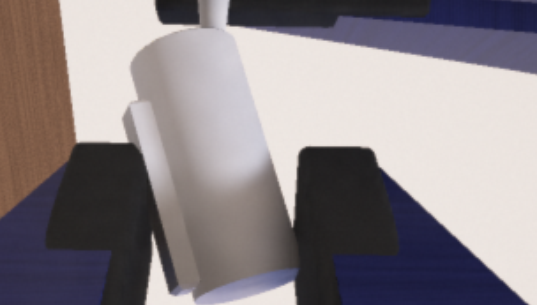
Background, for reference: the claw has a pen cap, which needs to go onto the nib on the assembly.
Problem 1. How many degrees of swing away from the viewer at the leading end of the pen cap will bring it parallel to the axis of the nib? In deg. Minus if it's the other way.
-13
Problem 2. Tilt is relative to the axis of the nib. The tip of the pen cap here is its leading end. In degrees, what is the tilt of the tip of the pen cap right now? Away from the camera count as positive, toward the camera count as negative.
+13°
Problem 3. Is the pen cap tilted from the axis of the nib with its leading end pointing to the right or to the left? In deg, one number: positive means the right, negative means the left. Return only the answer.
-16
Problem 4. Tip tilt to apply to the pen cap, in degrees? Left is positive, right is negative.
-16°
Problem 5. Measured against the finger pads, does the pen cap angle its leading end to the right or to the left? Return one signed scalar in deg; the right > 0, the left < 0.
-17
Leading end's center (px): [182, 54]
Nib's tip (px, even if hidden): [213, 33]
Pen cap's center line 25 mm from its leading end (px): [240, 253]
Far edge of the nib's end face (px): [212, 36]
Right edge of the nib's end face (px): [225, 34]
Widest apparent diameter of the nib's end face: 24 px
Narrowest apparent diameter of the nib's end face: 6 px
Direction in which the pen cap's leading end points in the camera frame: [-0.27, -0.94, 0.22]
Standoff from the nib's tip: 2.8 mm
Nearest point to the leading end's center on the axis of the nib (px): [212, 56]
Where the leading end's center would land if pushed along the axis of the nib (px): [182, 31]
